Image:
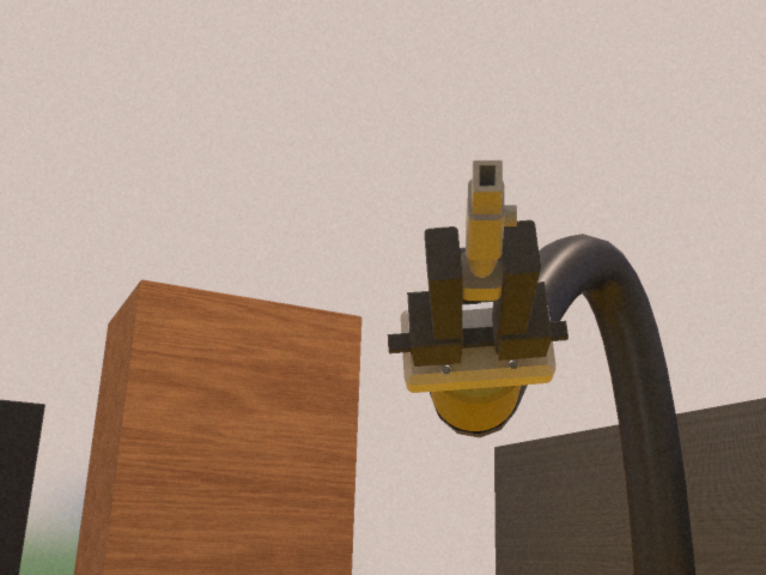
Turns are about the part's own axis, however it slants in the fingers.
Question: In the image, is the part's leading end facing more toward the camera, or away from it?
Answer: Toward
